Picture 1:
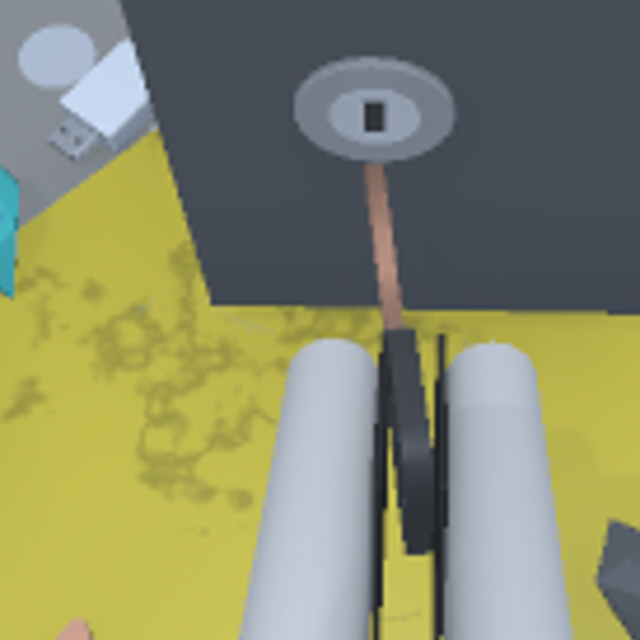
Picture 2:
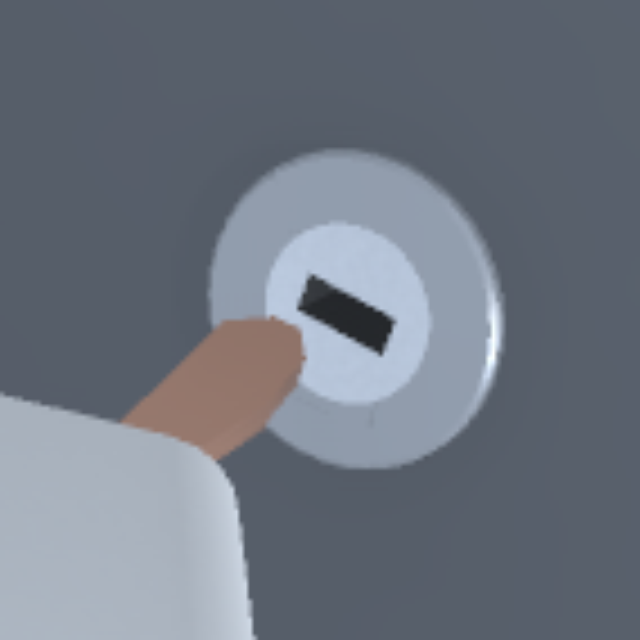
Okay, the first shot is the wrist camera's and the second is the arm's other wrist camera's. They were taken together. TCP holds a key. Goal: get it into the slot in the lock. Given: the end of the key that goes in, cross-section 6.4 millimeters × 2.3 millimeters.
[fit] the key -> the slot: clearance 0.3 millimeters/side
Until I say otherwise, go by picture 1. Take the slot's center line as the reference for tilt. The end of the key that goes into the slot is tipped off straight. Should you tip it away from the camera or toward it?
toward
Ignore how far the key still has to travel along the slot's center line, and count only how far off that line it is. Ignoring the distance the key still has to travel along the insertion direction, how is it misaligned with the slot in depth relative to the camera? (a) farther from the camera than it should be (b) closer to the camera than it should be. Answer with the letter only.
a
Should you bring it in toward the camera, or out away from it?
In toward the camera
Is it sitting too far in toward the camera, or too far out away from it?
Too far out away from it
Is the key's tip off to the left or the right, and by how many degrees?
The left, 7°
